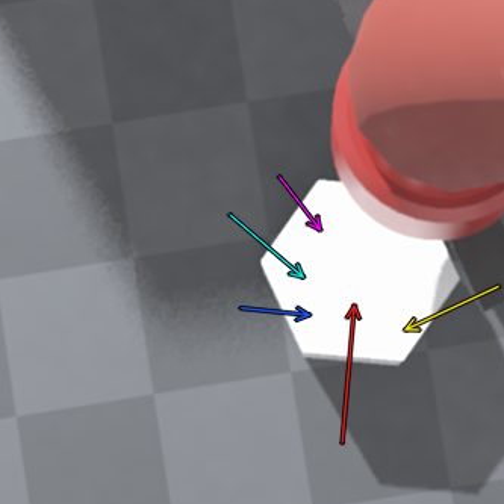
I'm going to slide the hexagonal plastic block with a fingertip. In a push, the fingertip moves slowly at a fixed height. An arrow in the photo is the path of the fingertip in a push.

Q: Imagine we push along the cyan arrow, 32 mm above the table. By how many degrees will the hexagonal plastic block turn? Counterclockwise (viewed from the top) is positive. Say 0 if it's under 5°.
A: 18
